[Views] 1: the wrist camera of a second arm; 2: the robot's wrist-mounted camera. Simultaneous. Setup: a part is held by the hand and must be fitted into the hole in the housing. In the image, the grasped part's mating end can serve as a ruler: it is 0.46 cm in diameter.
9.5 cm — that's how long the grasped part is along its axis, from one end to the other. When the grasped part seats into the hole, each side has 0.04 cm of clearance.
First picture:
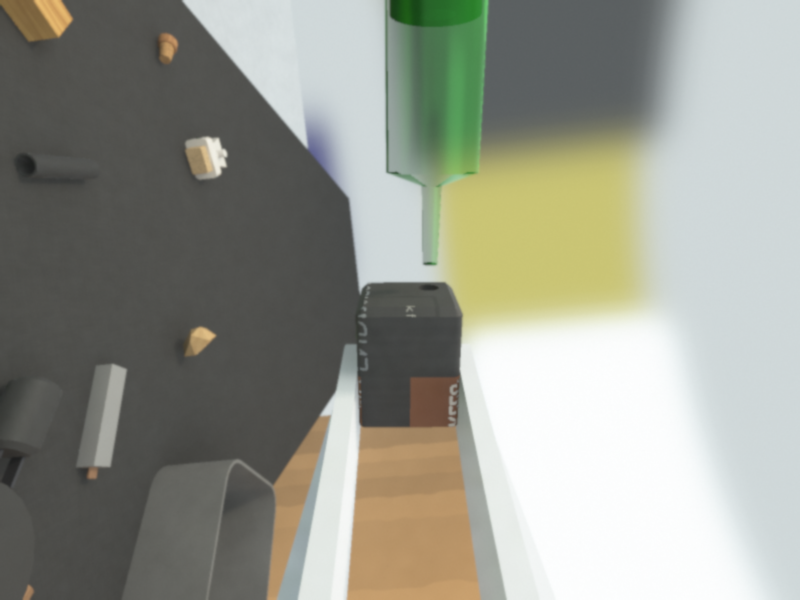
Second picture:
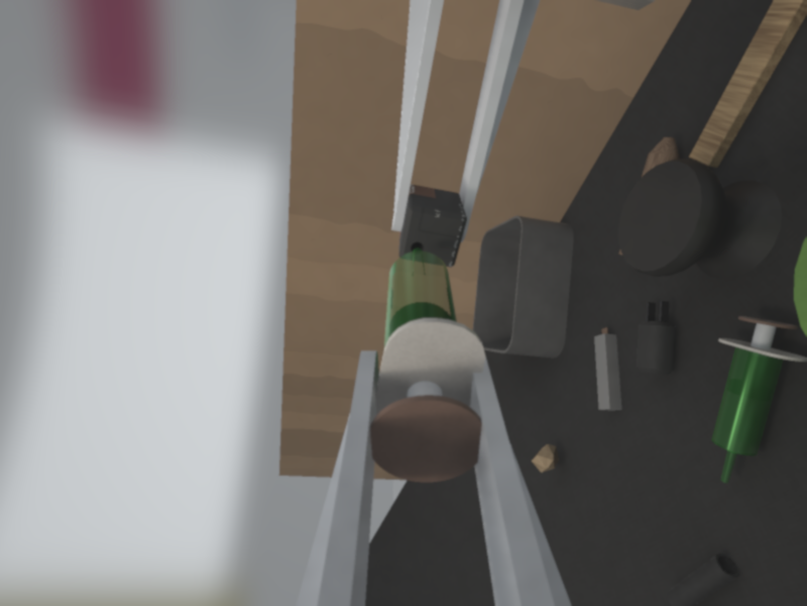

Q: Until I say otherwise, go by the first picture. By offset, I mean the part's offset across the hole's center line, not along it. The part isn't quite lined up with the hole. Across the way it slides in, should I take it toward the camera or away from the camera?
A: away
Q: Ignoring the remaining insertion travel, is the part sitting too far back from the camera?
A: No.
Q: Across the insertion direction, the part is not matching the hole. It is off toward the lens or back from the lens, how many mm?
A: Toward the lens, 1 mm.
